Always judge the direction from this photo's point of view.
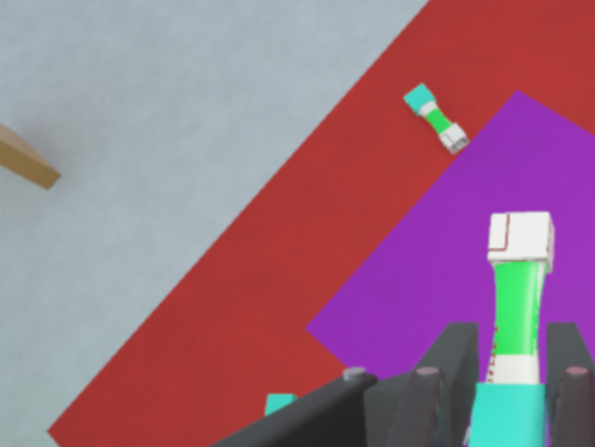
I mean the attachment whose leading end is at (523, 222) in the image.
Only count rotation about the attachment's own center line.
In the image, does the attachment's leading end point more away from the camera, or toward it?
away
